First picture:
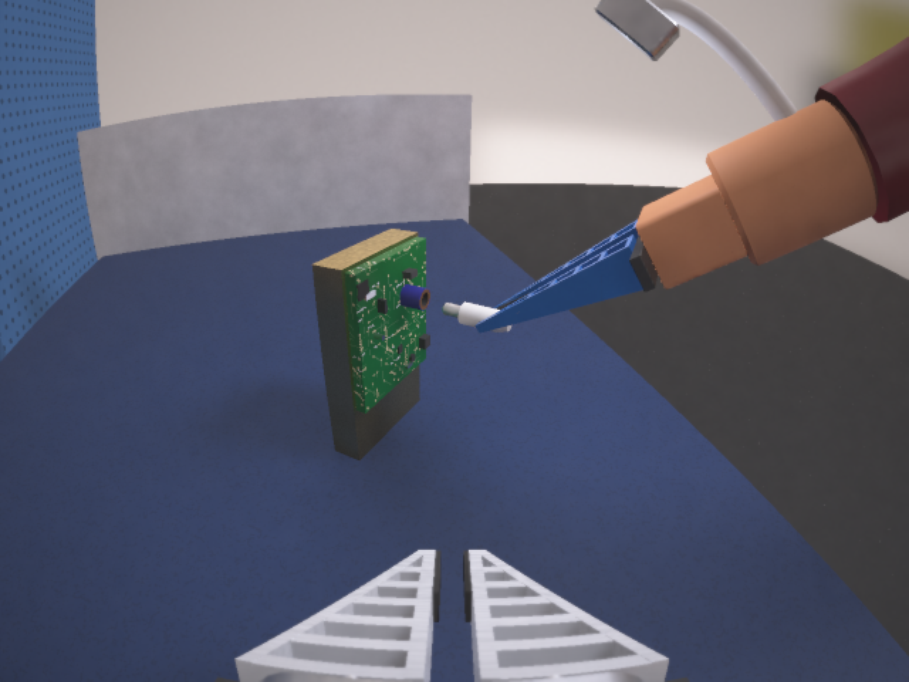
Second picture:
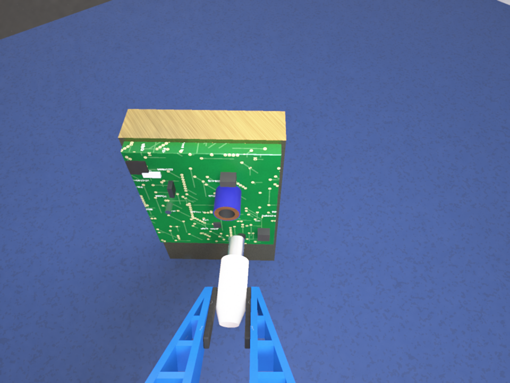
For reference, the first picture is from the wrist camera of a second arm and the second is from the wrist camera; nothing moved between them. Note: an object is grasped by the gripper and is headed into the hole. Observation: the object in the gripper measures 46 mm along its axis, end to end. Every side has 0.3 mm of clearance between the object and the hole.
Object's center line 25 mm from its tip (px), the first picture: (478, 316)
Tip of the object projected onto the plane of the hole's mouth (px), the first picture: (429, 305)
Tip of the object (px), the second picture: (237, 237)
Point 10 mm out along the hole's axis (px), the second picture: (225, 229)
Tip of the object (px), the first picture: (444, 308)
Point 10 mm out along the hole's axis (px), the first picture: (438, 302)
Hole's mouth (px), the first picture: (425, 299)
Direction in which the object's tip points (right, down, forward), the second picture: [0.05, -0.80, 0.59]

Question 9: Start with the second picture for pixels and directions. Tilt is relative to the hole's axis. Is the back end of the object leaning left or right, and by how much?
Left, 2°

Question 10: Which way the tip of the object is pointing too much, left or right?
It points too much to the right.
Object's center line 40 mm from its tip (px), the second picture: (230, 310)
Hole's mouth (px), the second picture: (226, 213)
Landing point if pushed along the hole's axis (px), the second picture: (238, 220)

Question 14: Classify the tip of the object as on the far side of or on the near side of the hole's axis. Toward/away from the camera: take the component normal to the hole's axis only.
Far side

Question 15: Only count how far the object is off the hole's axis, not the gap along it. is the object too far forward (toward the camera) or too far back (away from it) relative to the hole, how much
too far back, 6 mm
